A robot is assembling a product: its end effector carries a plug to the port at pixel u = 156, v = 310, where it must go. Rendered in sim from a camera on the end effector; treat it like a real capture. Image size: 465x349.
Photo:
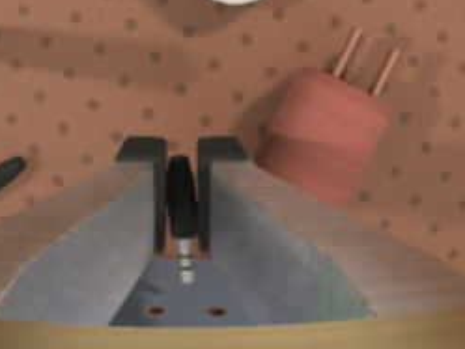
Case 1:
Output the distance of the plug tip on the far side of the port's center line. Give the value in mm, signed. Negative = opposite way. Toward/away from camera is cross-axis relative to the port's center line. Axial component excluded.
1.4
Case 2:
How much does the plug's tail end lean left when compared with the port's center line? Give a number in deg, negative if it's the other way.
3
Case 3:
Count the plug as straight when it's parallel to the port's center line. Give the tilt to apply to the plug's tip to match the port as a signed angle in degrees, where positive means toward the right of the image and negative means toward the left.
-3°
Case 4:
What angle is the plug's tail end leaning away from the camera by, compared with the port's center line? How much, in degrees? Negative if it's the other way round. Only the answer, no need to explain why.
-1
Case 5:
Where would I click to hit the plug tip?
(187, 281)
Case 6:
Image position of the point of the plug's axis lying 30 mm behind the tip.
(179, 175)
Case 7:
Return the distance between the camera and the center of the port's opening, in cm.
16.3 cm
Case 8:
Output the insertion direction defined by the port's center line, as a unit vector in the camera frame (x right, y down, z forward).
[0.02, 1.00, 0.01]
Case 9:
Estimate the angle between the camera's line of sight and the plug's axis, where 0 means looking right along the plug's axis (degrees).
64 degrees
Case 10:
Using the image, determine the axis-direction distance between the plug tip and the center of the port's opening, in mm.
7.9 mm
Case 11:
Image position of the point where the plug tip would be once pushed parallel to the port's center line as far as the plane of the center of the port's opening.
(188, 307)
